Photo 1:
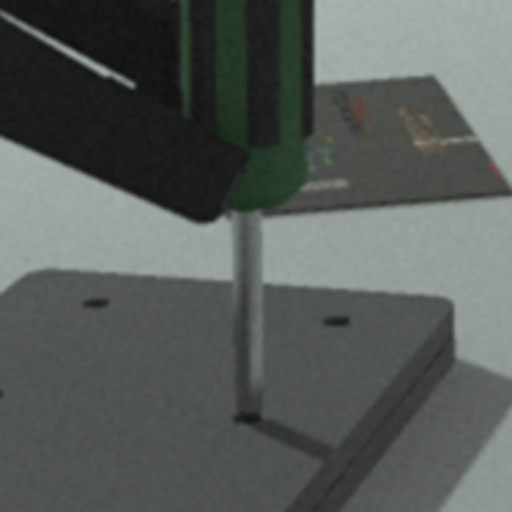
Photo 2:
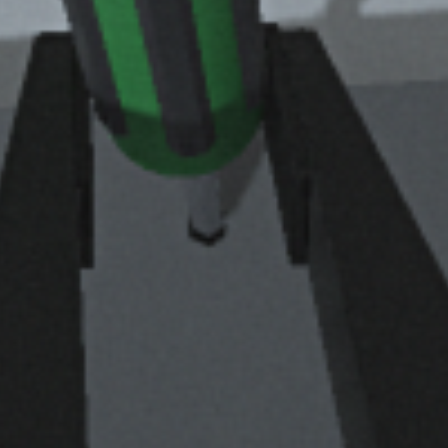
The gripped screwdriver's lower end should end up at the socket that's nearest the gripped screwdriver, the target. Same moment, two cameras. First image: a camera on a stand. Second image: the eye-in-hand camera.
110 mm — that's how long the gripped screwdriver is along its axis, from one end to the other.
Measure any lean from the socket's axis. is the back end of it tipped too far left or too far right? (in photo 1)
right
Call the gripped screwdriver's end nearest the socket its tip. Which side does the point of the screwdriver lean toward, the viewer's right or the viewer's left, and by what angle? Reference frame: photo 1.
The viewer's left, 2.4°
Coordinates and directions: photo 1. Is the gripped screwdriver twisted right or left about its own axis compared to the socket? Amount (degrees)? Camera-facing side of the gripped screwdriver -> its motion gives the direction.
Hard to tell from this view: somewhere between 24.0 deg left and 6.0 deg right. I'd look again from closer, or from another side.
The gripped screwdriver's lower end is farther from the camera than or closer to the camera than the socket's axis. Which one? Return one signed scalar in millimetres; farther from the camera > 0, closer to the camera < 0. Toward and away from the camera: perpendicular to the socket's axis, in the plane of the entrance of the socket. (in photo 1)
-0.1
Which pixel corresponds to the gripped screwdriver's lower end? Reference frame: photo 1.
[248, 409]
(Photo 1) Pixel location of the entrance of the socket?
[248, 417]
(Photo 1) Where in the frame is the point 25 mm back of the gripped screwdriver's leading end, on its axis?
[247, 239]
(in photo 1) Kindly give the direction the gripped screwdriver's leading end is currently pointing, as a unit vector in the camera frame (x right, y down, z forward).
[0.00, 0.97, 0.25]
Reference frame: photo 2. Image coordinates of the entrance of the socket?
[207, 224]
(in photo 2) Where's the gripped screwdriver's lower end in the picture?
[207, 219]
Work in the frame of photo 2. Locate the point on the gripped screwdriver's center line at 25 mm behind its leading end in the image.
[189, 130]
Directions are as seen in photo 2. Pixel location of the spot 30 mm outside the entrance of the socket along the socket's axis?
[197, 123]
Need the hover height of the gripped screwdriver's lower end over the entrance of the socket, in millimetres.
1.4
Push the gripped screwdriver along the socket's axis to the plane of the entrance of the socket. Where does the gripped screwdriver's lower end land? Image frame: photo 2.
[208, 223]
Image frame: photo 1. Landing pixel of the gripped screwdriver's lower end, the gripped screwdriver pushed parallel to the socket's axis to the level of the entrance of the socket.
[249, 418]
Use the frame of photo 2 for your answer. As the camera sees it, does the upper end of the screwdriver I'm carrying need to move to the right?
Yes
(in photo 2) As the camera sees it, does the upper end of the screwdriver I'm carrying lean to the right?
No
